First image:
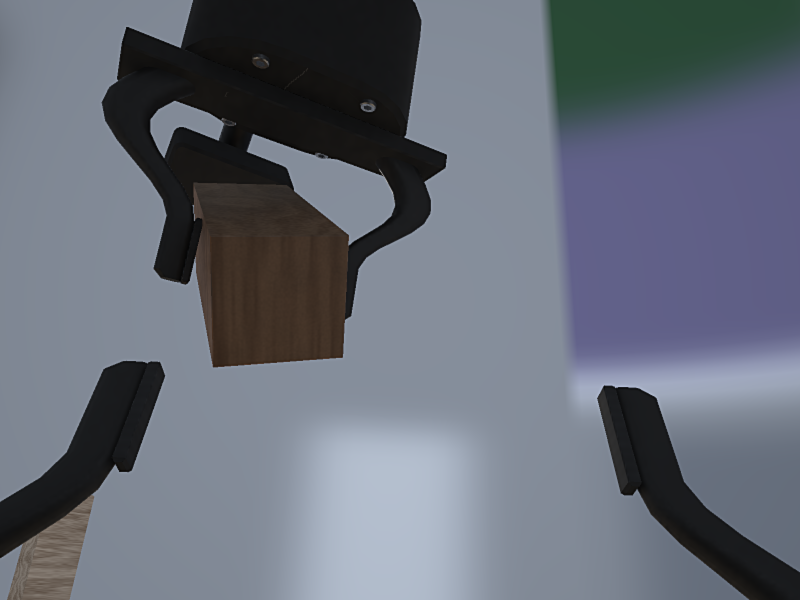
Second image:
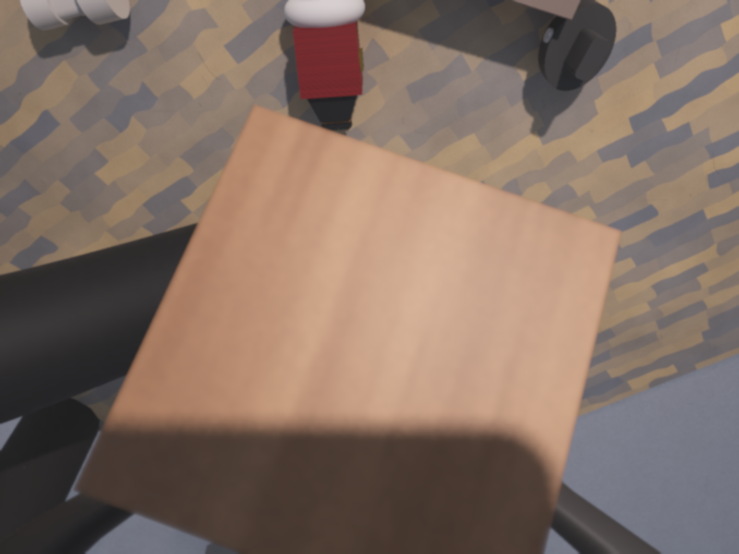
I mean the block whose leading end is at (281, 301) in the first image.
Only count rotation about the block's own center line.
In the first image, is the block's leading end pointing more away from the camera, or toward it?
toward
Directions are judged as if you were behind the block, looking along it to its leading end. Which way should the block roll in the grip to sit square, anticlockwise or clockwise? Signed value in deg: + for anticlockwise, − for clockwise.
17
